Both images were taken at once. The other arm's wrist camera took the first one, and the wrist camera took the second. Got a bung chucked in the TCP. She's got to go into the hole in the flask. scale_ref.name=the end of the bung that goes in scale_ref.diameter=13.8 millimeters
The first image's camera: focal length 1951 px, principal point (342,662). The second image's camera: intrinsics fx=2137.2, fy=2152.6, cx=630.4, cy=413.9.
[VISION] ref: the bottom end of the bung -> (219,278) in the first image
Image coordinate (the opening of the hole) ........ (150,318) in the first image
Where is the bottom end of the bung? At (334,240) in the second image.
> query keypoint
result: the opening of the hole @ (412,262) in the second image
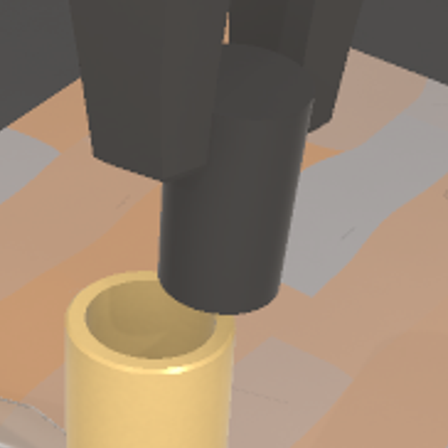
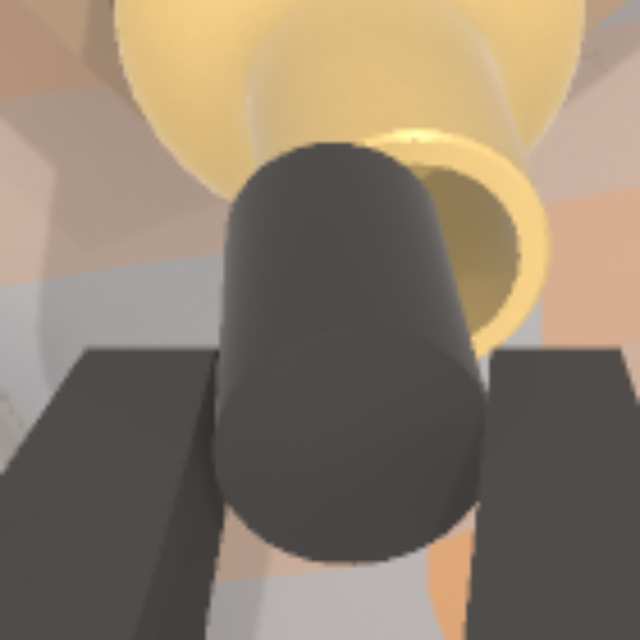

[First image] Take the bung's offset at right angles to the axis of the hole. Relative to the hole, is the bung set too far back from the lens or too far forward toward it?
Too far back from the lens, 1.0 mm.

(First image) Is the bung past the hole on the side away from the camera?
Yes

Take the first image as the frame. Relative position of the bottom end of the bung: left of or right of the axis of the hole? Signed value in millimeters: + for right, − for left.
+7.0

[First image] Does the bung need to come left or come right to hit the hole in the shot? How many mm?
Left, 7.0 mm

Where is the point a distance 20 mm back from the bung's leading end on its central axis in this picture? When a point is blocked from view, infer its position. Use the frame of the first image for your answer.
(238,109)

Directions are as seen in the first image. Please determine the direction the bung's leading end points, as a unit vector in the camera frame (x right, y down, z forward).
[-0.14, 0.70, 0.70]

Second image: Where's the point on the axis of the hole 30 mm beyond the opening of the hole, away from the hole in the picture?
(478,544)

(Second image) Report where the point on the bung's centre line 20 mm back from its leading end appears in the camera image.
(352,417)

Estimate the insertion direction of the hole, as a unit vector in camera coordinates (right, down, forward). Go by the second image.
[-0.20, -0.55, 0.81]

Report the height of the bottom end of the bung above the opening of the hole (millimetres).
5.1 mm

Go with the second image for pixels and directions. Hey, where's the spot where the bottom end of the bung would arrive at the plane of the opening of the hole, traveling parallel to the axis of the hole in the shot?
(327,201)

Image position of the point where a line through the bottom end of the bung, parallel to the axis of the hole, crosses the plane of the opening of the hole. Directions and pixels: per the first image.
(216,317)

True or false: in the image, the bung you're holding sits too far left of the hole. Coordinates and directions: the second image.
True

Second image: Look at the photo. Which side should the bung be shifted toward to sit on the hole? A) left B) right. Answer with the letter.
B
